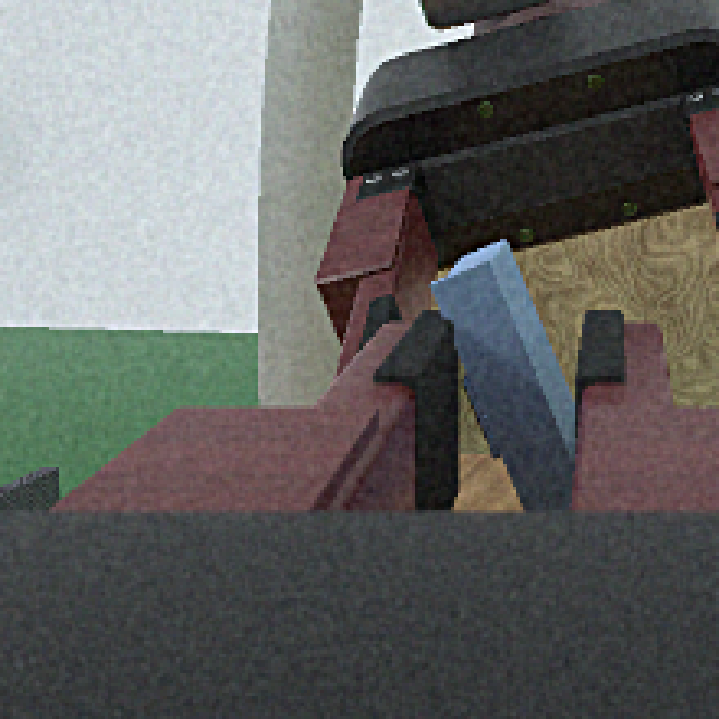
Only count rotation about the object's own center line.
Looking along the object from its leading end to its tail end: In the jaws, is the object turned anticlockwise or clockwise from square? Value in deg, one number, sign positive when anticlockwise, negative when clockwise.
-23
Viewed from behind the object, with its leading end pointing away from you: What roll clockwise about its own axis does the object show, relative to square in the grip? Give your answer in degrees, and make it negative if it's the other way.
-23
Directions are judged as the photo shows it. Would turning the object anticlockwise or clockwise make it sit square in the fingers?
clockwise
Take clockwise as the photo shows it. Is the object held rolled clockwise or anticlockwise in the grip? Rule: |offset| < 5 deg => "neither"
anticlockwise
